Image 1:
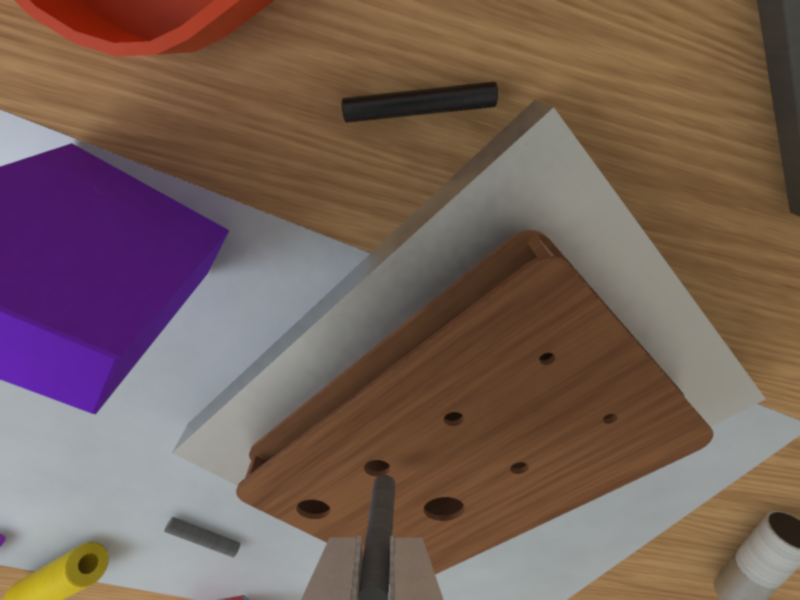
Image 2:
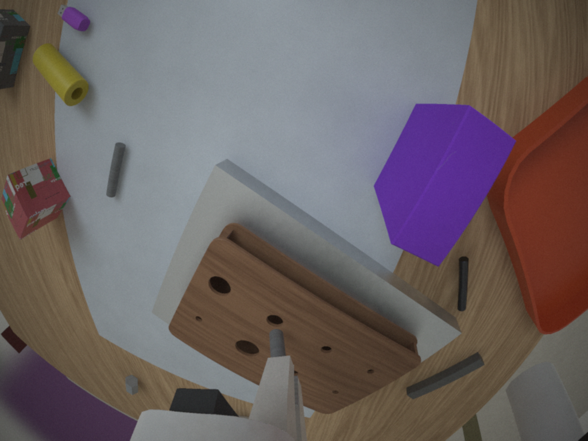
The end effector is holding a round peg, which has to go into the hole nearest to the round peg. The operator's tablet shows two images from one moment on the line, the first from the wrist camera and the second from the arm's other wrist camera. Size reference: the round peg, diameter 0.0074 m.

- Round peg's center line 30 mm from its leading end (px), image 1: [376, 563]
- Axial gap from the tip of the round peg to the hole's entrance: 7.4 mm
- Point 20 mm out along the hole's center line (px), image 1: [374, 525]
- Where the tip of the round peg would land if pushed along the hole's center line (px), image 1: [385, 464]
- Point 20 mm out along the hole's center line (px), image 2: [265, 348]
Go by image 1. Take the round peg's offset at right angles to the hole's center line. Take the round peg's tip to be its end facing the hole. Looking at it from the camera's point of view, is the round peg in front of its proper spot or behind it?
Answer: front
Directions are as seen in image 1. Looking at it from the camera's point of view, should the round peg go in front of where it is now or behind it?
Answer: behind
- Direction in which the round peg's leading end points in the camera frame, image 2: [-0.12, -0.32, 0.94]
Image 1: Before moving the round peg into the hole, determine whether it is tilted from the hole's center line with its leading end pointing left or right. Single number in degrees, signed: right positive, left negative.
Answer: 3
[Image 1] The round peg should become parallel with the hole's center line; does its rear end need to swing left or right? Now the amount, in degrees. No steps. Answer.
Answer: Right, 3°
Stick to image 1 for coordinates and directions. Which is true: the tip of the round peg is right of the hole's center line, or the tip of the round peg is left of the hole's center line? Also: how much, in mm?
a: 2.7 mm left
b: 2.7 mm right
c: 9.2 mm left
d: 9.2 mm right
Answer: b
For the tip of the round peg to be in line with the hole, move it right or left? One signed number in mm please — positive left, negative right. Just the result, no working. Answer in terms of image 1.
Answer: 2.7
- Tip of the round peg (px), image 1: [384, 484]
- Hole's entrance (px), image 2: [274, 321]
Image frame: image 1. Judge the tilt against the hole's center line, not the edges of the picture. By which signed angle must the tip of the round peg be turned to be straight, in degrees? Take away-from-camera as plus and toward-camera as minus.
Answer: -17°
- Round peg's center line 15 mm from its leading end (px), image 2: [278, 353]
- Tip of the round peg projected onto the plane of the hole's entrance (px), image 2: [279, 324]
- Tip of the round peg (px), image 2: [276, 334]
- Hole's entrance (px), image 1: [377, 468]
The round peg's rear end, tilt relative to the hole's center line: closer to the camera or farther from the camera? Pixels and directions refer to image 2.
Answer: Closer
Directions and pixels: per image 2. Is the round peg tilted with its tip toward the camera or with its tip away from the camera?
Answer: It's tilted 10° with its tip away from the camera.
